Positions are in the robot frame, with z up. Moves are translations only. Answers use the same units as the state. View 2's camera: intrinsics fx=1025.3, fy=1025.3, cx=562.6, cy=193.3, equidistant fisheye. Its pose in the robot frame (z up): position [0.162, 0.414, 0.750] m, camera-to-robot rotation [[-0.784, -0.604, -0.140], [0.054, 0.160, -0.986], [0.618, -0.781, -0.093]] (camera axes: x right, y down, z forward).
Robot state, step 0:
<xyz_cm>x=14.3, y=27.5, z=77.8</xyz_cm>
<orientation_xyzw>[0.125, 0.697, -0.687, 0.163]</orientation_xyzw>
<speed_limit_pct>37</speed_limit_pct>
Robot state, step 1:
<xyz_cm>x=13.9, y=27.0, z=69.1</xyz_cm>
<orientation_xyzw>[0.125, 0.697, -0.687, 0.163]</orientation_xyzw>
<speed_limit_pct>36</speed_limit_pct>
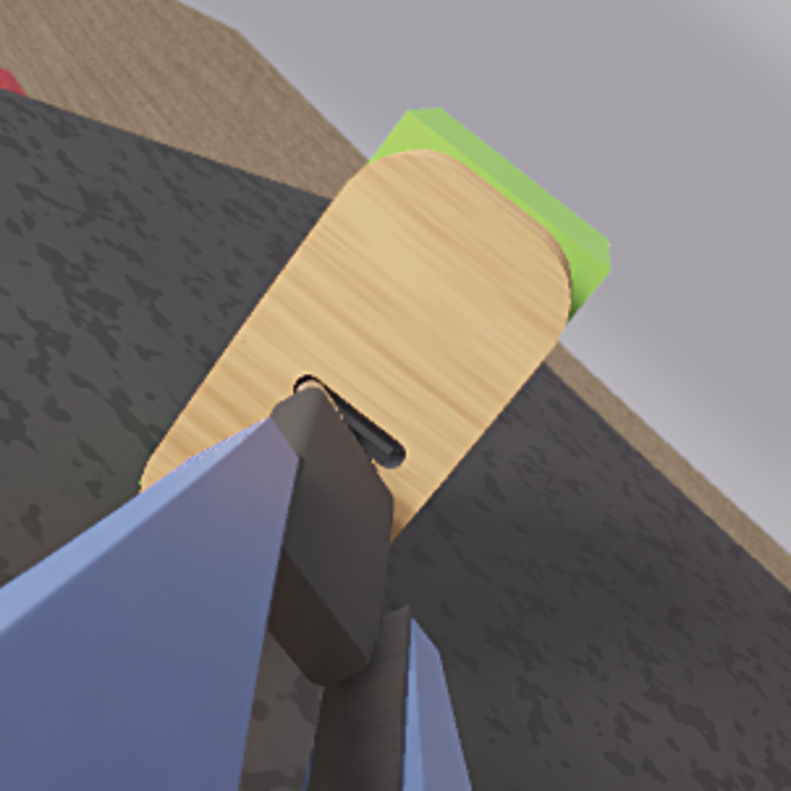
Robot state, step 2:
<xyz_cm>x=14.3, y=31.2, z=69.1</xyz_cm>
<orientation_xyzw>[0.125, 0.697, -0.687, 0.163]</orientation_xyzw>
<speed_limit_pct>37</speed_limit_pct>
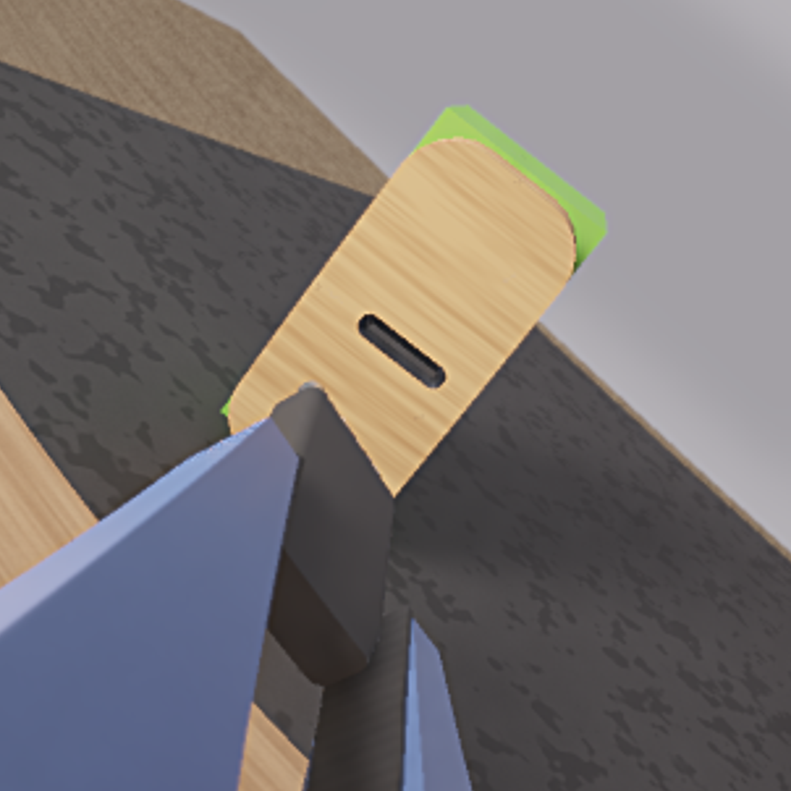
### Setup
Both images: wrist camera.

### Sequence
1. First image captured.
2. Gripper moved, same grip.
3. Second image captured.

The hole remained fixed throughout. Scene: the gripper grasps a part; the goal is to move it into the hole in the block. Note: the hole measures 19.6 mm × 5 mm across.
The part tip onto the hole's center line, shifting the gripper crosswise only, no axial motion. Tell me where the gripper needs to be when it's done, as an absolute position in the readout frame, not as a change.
x=14.3, y=31.2, z=69.3
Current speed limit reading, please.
37%
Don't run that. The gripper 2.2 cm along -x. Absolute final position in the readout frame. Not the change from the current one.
x=12.1, y=31.2, z=69.1
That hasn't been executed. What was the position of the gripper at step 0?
x=14.3, y=27.5, z=77.8
